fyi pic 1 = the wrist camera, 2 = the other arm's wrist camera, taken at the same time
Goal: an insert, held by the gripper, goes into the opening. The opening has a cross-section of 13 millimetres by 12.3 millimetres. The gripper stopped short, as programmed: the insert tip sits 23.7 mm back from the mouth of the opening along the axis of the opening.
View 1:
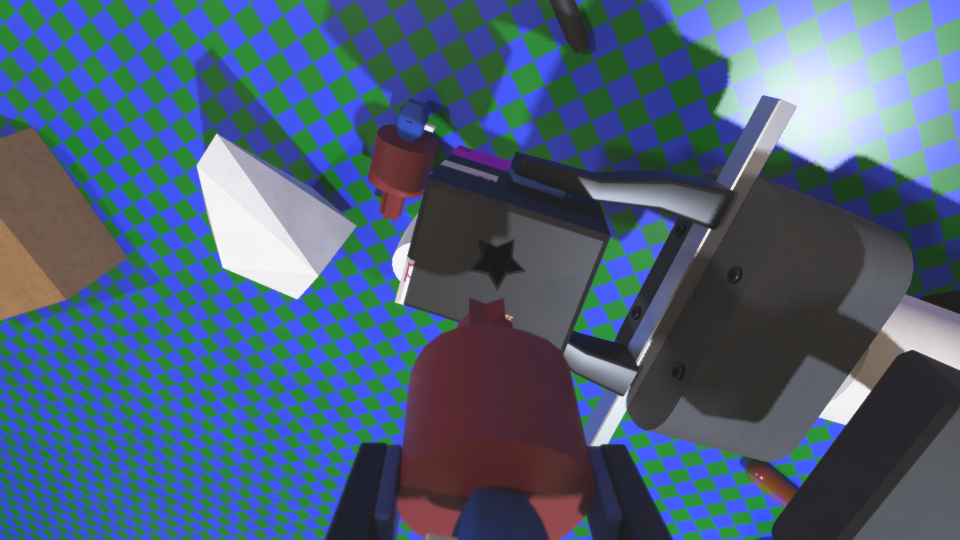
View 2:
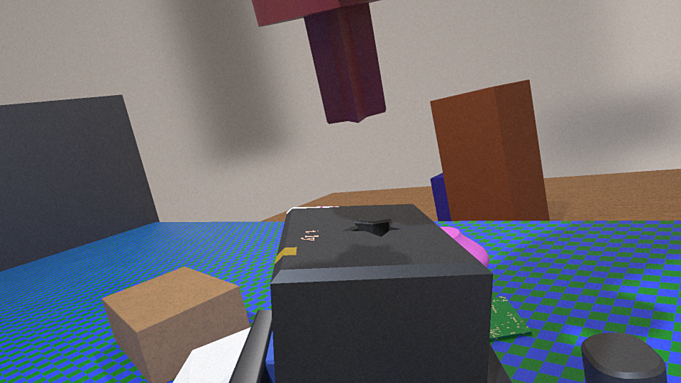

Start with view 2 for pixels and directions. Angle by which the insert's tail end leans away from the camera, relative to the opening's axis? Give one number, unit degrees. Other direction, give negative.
-13
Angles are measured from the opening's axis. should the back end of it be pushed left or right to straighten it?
right
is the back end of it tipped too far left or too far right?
left
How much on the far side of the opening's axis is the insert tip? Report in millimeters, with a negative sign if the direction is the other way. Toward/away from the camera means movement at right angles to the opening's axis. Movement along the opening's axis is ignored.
-1.2
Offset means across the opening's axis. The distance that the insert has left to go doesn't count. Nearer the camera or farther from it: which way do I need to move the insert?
Farther from it.
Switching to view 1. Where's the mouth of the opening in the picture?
(496, 262)
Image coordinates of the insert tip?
(485, 315)
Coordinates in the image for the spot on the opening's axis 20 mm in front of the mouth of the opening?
(489, 292)
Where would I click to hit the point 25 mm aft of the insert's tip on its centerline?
(490, 402)
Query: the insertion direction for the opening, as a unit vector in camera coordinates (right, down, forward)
[0.11, -0.35, 0.93]
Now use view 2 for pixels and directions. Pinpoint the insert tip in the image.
(356, 116)
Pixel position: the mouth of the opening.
(375, 226)
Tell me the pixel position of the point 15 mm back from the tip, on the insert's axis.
(341, 40)
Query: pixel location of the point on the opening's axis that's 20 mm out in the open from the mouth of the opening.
(375, 134)
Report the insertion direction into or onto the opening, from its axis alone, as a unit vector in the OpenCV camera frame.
[0.02, 0.98, 0.18]
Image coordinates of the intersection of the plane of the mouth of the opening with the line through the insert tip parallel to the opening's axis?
(357, 227)
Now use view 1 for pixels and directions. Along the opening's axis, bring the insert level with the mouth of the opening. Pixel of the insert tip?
(494, 276)
